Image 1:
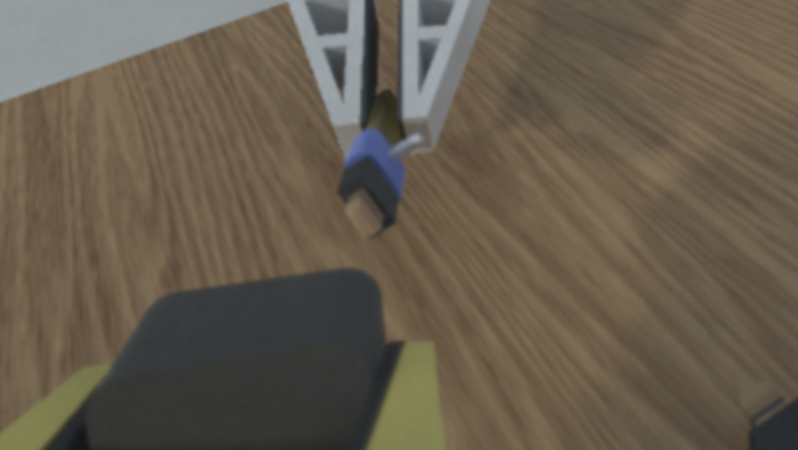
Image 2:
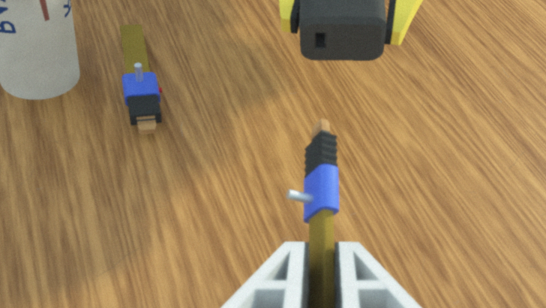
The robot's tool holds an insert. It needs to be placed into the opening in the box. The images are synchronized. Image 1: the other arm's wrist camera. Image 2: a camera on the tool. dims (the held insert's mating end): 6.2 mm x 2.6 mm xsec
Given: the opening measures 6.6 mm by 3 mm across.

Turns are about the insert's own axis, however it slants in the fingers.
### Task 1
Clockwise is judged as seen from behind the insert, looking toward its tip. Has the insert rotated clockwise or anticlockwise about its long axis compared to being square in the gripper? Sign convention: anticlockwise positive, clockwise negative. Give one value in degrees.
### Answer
-28
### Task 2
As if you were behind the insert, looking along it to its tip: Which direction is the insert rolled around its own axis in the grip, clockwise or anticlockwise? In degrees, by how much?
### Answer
Clockwise, 28°
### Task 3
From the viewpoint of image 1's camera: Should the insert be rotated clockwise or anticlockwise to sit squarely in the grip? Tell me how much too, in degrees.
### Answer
Clockwise, 28°
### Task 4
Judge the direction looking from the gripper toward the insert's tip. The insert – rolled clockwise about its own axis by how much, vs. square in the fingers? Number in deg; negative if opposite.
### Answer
28
